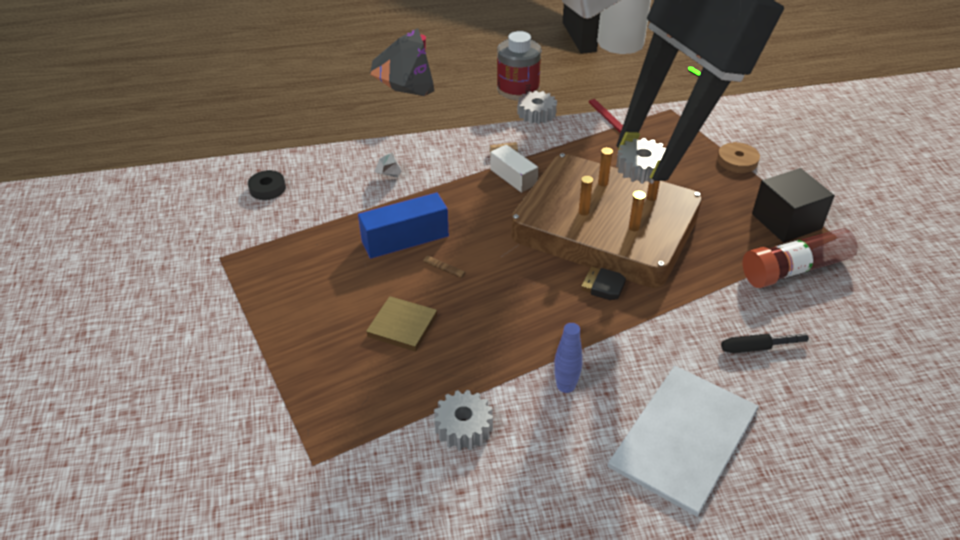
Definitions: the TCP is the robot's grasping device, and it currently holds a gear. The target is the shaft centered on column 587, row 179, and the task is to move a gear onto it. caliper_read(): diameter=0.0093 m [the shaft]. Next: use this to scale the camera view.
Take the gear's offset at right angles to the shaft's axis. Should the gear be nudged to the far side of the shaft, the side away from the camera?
Yes
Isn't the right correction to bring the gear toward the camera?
No
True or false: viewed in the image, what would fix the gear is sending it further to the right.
False
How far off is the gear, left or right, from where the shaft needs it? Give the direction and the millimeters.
42 mm right
